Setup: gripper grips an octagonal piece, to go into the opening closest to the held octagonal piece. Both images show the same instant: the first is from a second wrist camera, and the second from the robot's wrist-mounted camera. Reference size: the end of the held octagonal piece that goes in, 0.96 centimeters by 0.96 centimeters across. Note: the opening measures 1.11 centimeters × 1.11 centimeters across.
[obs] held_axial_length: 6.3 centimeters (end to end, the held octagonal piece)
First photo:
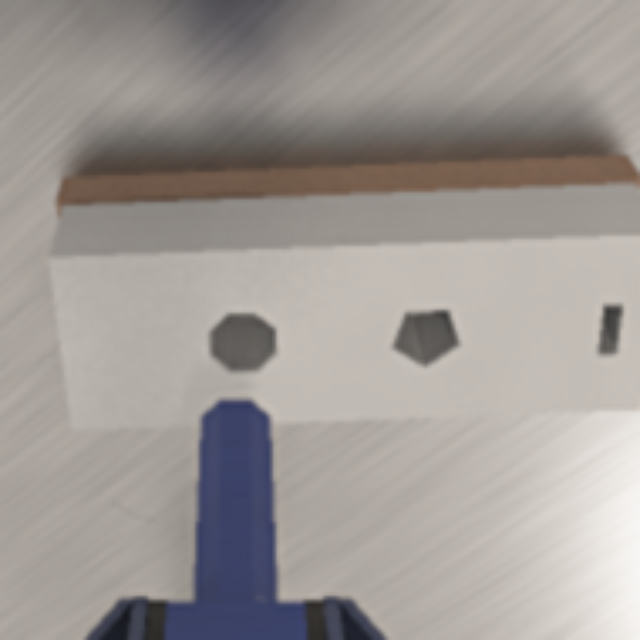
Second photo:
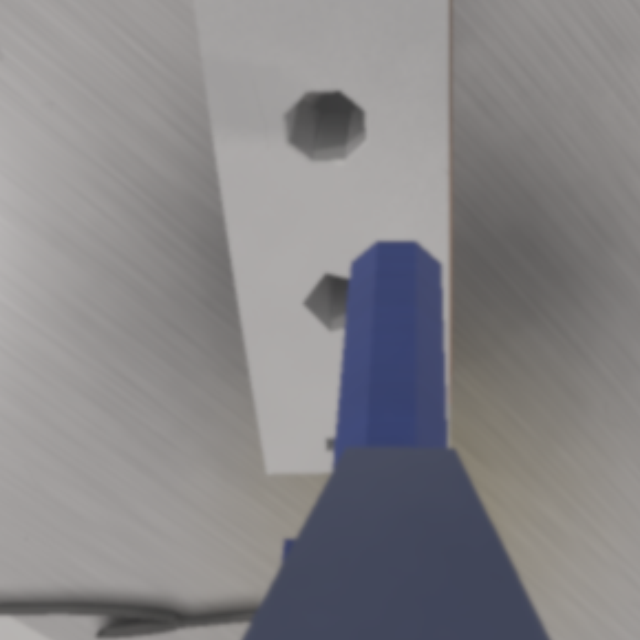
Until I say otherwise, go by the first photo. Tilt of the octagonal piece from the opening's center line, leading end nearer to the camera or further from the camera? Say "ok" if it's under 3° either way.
ok
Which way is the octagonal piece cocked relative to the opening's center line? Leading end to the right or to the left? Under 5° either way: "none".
none
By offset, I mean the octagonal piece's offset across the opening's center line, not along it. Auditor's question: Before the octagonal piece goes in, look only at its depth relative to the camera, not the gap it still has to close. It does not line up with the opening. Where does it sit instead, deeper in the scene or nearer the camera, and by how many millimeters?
Nearer the camera, 10.5 mm
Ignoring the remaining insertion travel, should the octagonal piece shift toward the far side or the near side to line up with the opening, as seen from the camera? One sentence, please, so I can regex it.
It should shift toward the far side.
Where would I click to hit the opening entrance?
[243, 343]
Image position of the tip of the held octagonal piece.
[235, 426]
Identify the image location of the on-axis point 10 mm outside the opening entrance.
[243, 374]
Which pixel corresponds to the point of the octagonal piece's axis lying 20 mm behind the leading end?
[235, 515]
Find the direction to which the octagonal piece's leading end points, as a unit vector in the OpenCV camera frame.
[0.00, -0.56, 0.83]
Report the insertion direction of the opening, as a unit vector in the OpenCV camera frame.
[0.00, -0.56, 0.83]
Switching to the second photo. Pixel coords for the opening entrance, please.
[326, 127]
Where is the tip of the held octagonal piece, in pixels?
[396, 276]
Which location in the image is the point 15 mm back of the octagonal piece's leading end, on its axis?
[393, 361]
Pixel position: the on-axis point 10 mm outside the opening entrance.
[320, 158]
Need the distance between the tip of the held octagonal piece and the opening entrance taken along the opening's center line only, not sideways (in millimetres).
41.1
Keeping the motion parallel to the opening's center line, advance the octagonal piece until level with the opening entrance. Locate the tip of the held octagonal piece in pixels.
[401, 120]
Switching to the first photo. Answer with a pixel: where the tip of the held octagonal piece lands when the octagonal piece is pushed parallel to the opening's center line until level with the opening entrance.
[235, 287]
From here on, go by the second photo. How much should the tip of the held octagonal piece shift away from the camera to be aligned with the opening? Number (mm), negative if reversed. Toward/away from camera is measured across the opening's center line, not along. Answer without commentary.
2.3
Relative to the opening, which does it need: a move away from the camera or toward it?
away
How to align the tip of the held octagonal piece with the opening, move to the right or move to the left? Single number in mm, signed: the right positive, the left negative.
-10.3
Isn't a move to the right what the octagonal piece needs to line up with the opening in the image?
No
